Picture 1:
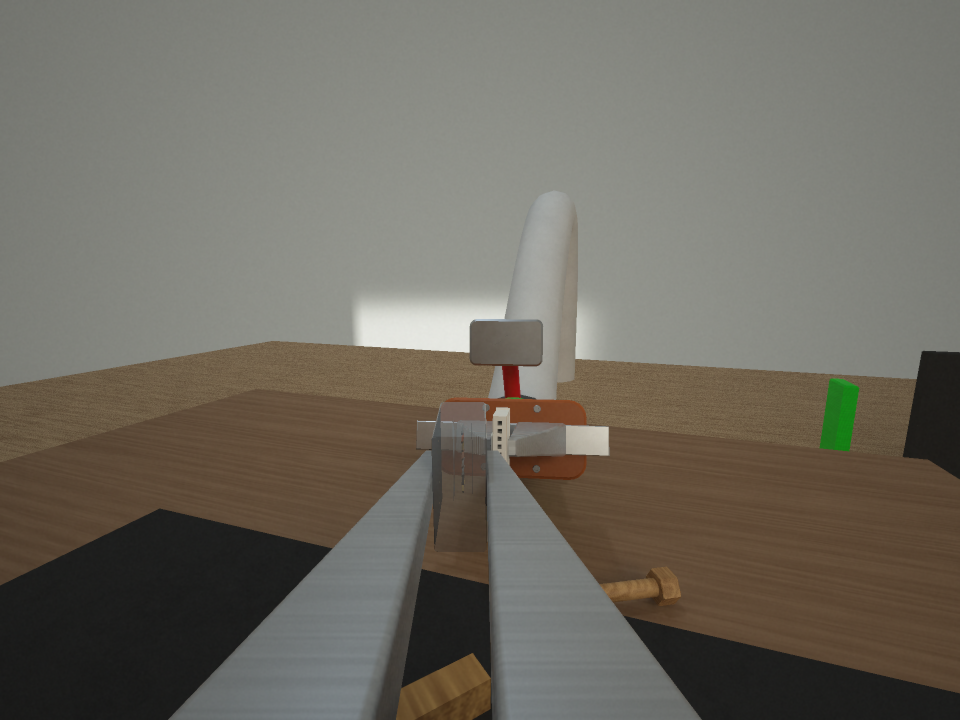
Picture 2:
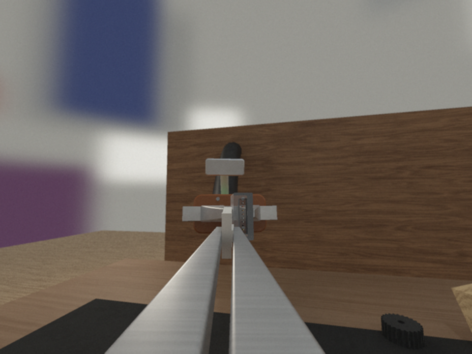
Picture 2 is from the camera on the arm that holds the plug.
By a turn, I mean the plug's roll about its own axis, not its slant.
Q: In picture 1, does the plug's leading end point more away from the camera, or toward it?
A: Toward

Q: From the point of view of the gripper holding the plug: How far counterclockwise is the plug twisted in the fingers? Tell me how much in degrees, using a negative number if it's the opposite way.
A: 0
